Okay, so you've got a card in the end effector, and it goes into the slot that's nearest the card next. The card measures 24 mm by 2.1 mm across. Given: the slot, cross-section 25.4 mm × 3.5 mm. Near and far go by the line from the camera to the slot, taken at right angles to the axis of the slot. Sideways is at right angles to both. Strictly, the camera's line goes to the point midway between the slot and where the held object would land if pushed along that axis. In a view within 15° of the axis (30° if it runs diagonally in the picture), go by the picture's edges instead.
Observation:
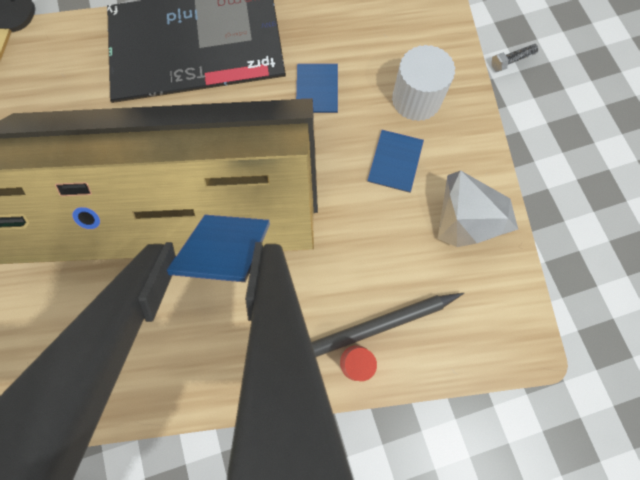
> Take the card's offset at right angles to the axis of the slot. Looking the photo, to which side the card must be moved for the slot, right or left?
Left

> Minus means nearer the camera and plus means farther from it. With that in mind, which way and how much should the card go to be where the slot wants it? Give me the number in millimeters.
-1 mm

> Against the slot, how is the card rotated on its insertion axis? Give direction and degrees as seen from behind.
Clockwise 3°

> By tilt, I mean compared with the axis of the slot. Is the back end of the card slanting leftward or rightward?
It slants leftward.

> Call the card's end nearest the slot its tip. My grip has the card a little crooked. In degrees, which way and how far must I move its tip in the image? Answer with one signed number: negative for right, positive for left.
8°

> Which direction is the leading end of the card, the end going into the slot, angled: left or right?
right

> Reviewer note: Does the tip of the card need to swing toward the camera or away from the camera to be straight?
The tip needs to swing 3° away from the camera.

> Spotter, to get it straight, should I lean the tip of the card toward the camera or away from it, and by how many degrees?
Away from the camera, 3°
